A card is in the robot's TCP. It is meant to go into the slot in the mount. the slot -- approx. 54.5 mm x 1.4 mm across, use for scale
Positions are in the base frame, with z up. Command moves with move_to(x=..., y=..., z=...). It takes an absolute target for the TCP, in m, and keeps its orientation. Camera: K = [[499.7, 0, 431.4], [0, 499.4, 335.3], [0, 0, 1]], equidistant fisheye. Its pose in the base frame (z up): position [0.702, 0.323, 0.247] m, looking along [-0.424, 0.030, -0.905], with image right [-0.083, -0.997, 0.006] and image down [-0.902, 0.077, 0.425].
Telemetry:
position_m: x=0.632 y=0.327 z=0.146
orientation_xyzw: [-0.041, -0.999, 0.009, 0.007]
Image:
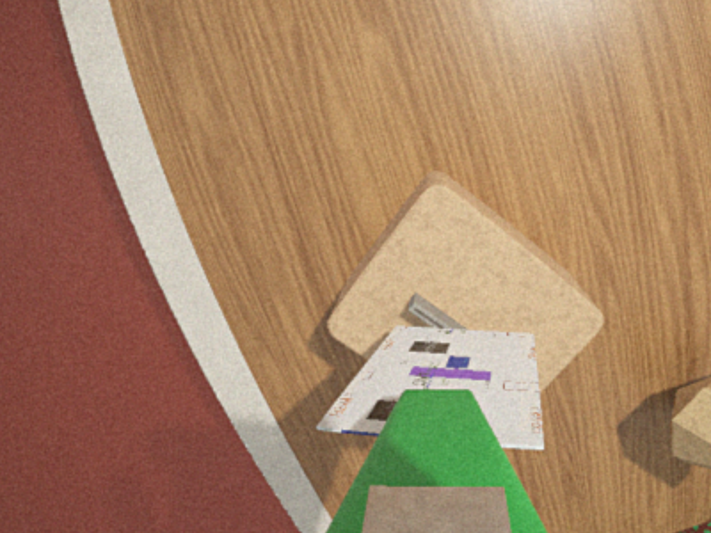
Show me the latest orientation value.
[-0.041, -0.999, 0.009, 0.007]

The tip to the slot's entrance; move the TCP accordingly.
move_to(x=0.623, y=0.326, z=0.141)
